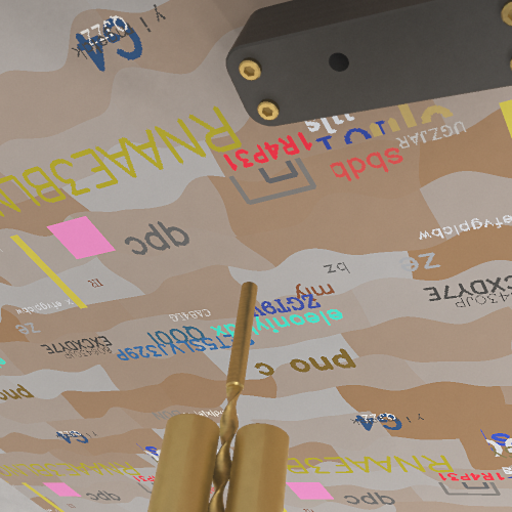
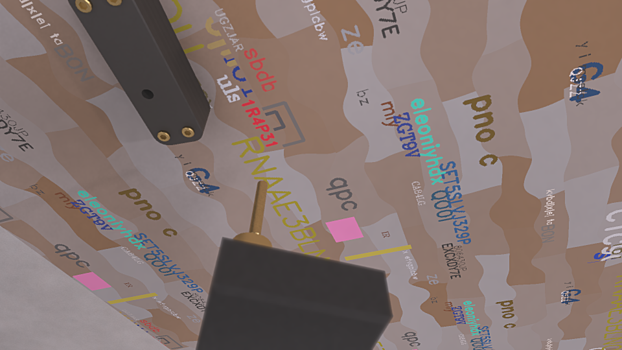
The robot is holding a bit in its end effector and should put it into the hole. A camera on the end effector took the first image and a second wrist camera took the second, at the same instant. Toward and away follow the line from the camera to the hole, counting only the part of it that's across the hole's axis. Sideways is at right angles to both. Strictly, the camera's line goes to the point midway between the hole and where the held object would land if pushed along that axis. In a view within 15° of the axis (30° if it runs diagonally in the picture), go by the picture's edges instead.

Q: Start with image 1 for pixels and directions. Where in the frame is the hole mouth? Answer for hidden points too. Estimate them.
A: (338, 62)

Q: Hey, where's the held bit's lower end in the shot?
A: (249, 285)

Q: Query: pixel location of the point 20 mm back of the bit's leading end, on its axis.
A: (238, 365)

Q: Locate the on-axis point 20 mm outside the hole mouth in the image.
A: (313, 125)

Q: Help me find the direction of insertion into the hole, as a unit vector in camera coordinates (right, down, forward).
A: [0.25, -0.72, 0.65]

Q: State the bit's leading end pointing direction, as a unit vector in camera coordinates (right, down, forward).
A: [0.07, -0.74, 0.67]

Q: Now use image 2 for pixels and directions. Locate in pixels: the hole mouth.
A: (147, 94)

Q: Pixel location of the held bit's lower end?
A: (262, 184)

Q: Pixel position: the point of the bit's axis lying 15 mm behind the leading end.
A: (257, 213)

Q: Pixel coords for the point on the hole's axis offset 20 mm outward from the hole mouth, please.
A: (128, 133)

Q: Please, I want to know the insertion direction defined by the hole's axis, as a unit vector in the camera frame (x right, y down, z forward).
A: [0.03, -0.72, 0.70]

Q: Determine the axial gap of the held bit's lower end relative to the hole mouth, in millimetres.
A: 23.0

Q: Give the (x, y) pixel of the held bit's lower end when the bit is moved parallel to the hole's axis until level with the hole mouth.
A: (269, 137)

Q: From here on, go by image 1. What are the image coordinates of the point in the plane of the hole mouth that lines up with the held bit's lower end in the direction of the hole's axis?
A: (278, 212)

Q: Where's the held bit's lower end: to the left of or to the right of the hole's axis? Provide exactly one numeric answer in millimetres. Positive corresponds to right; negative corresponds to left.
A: -0.3

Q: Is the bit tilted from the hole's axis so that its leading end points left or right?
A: Left

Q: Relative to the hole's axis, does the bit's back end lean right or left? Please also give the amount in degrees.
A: 10° right

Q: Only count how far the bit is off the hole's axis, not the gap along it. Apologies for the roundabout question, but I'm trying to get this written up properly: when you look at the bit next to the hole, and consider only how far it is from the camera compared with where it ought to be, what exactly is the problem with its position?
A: It's too far from the camera
